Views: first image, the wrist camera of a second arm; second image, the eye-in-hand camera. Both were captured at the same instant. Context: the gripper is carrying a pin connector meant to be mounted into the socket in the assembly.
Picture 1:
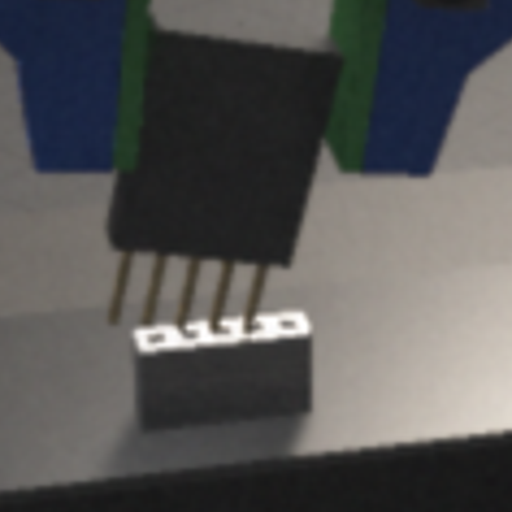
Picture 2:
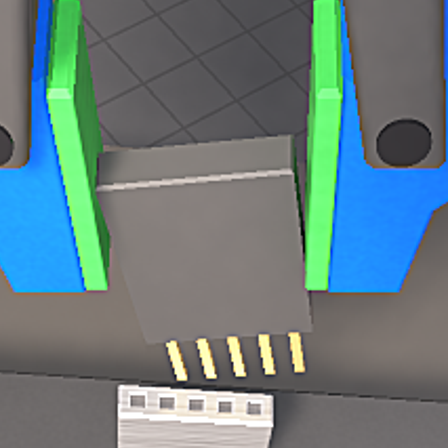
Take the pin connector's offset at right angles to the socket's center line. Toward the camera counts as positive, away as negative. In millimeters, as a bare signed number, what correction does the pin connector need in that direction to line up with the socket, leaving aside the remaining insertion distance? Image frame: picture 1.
-3.7
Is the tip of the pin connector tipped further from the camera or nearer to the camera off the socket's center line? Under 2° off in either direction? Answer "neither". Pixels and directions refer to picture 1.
nearer
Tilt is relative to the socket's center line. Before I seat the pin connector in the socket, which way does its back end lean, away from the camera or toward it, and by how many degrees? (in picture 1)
Away from the camera, by 2.6 degrees.
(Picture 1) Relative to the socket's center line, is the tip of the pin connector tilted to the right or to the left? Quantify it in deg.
12.9° left
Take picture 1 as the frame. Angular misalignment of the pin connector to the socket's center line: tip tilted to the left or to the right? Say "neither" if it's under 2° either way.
left
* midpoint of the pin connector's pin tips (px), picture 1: (179, 328)
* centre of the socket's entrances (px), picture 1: (222, 331)
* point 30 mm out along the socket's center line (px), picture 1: (218, 68)
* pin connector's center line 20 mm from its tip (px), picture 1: (220, 153)
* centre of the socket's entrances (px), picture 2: (196, 403)
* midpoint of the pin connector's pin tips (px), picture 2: (240, 371)
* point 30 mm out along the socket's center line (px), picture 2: (215, 222)
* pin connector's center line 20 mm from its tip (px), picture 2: (214, 255)
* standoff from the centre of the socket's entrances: 2.8 mm
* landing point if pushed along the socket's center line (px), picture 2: (238, 385)
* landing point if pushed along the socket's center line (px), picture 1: (180, 351)
